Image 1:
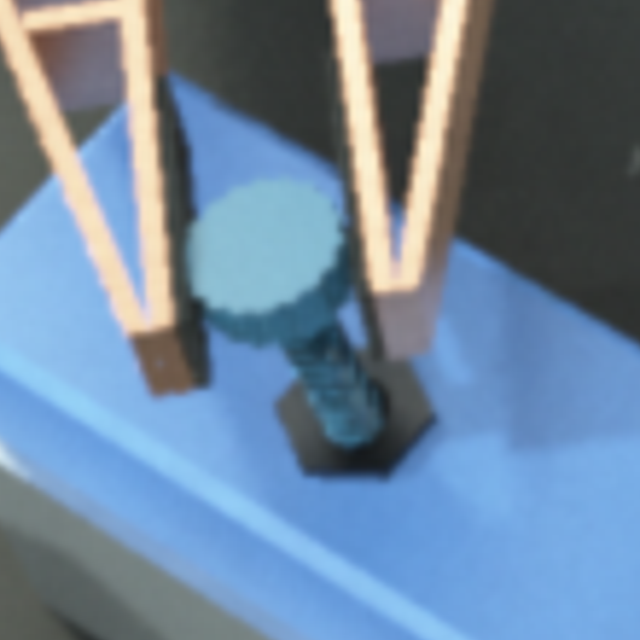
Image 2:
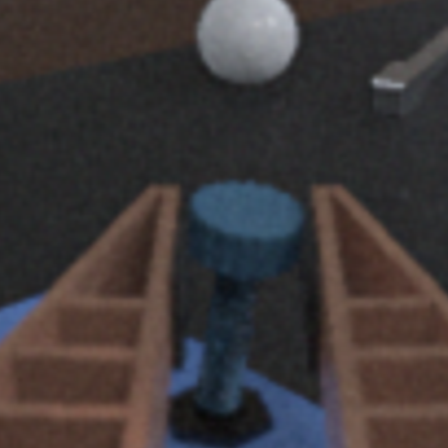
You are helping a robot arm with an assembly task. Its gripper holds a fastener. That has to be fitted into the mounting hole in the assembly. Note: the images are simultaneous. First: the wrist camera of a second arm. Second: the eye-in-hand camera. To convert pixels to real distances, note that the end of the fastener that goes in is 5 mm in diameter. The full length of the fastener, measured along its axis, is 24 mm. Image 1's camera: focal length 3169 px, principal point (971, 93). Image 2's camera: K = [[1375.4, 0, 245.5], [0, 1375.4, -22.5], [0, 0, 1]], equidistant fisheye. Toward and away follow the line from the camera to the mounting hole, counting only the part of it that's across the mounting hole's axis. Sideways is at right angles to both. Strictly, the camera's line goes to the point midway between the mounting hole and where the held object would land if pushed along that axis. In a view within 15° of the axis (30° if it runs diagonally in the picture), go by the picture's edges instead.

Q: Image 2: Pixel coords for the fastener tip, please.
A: (217, 399)

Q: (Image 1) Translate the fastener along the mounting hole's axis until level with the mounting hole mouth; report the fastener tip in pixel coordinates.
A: (356, 421)

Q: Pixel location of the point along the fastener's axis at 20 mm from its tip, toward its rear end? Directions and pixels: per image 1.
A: (280, 278)

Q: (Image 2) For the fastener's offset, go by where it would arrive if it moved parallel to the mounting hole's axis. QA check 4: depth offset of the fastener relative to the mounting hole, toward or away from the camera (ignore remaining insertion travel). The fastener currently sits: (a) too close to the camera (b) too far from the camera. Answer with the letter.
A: b

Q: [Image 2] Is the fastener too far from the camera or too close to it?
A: Too far from the camera, by 1.3 mm.

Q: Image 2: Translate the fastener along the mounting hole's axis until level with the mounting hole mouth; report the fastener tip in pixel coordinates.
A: (217, 403)

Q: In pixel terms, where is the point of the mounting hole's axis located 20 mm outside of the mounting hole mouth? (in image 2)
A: (221, 247)

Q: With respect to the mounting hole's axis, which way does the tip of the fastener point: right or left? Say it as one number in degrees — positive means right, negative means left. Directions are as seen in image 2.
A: -6

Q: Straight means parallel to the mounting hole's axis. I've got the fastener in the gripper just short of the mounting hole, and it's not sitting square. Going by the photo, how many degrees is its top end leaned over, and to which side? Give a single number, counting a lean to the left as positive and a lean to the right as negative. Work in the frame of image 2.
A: -6°

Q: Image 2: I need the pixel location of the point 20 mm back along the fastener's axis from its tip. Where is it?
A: (242, 246)

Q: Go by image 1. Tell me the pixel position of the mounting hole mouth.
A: (353, 407)

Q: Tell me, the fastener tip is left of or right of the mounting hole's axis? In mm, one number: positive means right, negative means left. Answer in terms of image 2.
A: 0.0

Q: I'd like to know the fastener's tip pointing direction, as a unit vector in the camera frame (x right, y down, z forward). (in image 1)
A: [0.12, 0.60, 0.79]

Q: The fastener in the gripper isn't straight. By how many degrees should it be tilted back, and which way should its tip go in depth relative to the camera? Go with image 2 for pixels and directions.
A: 4°, tip toward the camera

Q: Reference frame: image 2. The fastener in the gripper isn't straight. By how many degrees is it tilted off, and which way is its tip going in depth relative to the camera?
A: 4°, tip away from the camera

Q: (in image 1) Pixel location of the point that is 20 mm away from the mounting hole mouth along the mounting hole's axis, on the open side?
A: (311, 276)

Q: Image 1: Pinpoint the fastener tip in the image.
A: (355, 418)

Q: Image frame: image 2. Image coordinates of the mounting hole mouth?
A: (217, 409)
